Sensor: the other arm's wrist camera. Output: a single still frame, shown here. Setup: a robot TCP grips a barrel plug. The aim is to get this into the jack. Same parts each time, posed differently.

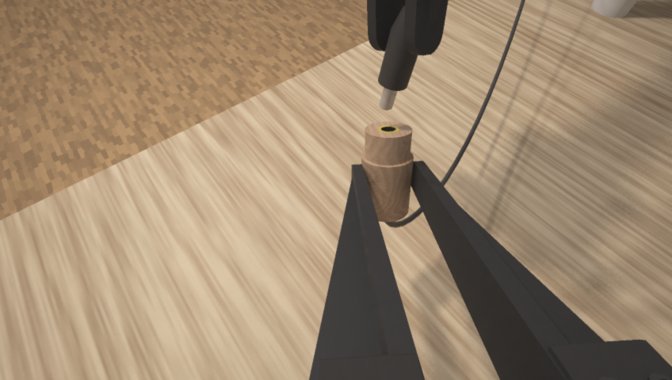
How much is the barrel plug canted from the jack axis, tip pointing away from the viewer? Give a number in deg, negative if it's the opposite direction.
16
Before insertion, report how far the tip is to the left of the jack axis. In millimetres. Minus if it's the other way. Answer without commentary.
1.7
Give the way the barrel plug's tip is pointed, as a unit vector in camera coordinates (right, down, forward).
[-0.13, 0.66, 0.74]
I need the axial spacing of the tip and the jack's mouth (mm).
9.1

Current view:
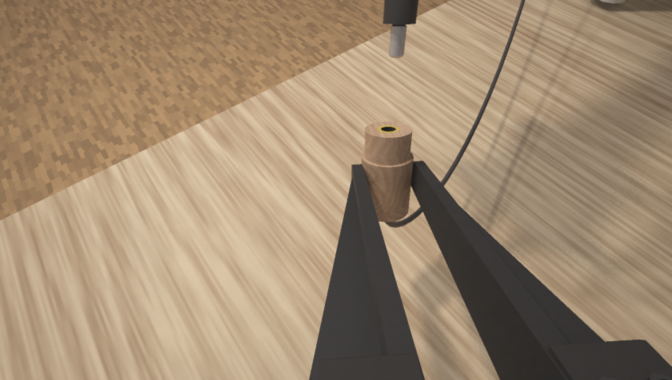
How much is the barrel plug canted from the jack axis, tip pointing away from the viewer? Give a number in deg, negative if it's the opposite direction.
1
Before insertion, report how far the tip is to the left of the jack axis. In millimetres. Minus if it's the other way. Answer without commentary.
-1.5
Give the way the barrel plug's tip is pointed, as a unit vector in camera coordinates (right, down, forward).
[0.00, 0.85, 0.52]
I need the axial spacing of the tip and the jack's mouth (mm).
27.9

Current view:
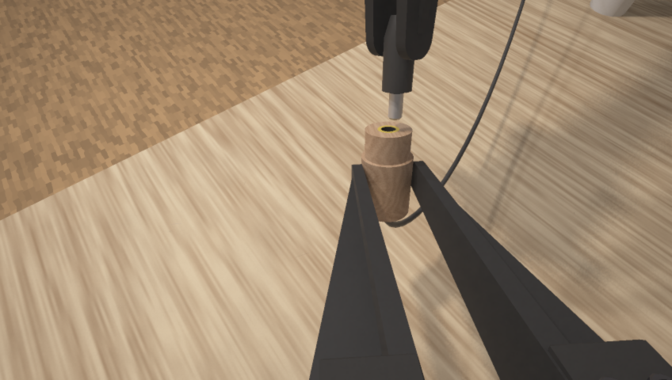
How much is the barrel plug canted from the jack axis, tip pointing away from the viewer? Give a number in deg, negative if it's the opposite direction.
-2
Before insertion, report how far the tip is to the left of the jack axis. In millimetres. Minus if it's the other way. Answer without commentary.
-2.4
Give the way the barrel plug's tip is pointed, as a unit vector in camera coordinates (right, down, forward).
[0.03, 0.88, 0.47]
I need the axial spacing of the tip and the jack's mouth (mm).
5.3

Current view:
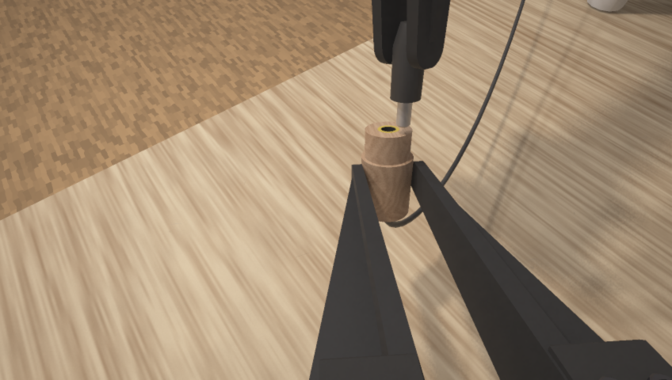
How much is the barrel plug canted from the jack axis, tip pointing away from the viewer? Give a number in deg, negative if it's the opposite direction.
4
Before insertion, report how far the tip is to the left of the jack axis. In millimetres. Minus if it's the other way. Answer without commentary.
-5.7
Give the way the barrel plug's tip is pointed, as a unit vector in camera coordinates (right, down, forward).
[0.04, 0.83, 0.56]
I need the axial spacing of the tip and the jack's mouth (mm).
3.4

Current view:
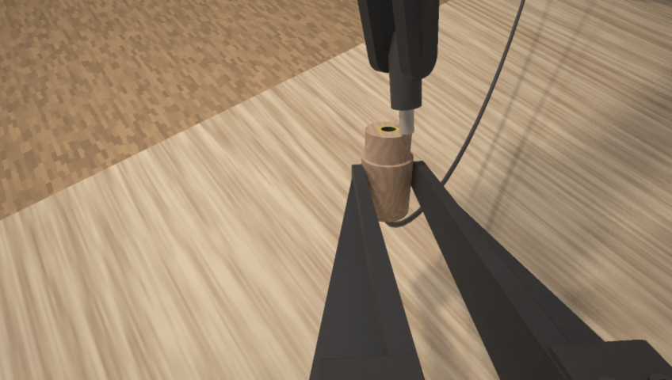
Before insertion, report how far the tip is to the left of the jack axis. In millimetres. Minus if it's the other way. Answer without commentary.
-7.5
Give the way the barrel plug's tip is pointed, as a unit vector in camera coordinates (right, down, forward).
[0.14, 0.86, 0.49]
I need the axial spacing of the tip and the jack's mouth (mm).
0.9
